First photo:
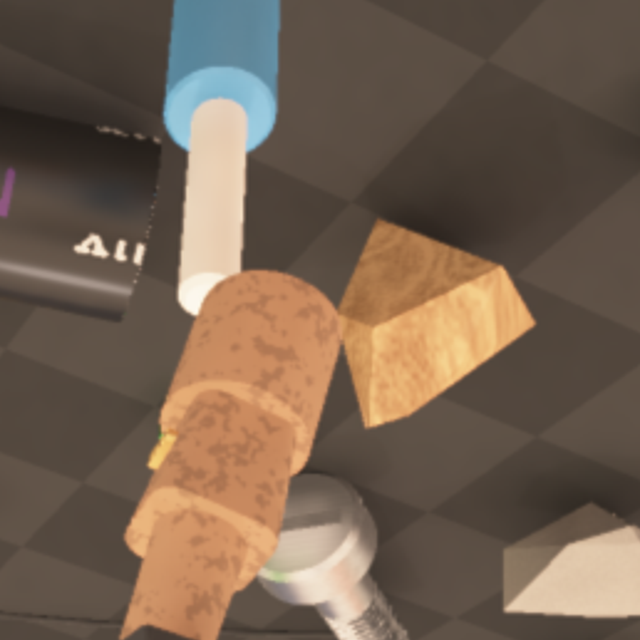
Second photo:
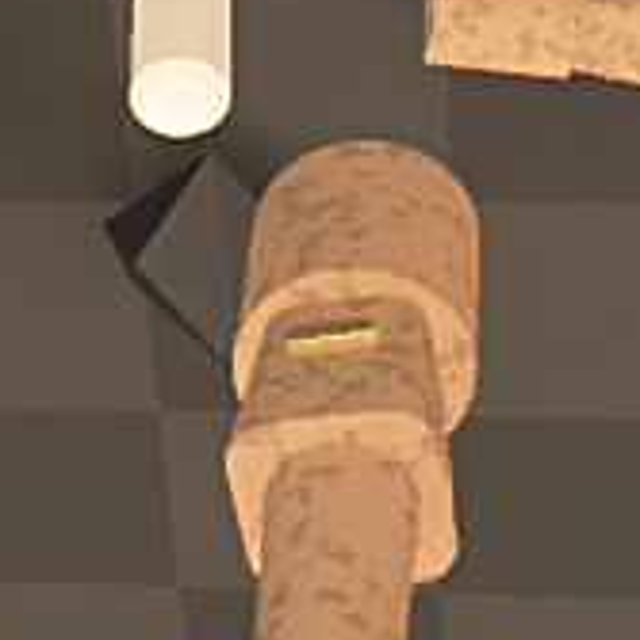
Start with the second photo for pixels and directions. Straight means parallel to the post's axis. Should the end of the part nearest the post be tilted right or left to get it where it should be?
left

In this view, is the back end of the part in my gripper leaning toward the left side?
Yes

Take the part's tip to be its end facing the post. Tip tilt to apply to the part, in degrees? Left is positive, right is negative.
+4.8°

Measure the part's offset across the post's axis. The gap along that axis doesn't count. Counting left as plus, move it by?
12.2 mm

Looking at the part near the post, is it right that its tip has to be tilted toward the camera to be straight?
Yes
